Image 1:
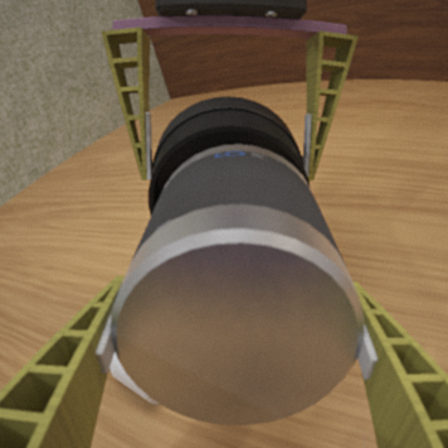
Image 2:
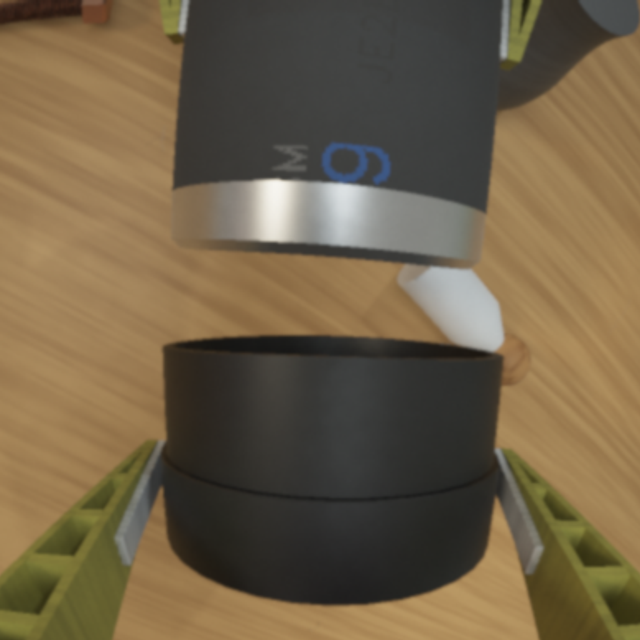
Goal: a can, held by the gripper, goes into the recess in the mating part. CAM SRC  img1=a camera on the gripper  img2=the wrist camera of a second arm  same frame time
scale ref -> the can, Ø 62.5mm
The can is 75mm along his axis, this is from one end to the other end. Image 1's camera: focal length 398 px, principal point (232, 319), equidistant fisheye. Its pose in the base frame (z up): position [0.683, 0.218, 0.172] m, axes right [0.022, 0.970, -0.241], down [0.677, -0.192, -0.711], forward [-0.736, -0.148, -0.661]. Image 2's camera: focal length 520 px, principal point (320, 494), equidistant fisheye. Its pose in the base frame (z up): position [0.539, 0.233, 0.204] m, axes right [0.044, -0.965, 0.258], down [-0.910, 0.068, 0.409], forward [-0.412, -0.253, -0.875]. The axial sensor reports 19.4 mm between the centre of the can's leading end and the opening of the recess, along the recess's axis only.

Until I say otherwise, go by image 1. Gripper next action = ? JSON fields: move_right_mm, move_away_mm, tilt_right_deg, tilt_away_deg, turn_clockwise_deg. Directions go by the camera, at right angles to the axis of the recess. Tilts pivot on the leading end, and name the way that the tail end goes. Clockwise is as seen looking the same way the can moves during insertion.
{"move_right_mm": -2.5, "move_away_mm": 3.1, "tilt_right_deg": 2, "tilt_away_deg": 8, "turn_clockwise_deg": 0}
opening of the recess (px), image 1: (229, 203)
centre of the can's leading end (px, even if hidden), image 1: (237, 220)
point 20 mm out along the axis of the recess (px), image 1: (231, 228)
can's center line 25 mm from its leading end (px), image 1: (237, 250)
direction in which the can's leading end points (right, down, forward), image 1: [0.01, -0.62, 0.78]
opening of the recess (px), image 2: (333, 342)
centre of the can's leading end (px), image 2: (325, 251)
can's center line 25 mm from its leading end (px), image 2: (334, 134)
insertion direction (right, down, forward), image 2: [-0.02, 0.94, 0.34]
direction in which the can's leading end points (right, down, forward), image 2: [-0.07, 0.88, 0.47]
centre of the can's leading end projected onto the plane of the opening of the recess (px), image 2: (323, 343)
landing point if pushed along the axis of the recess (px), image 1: (234, 196)
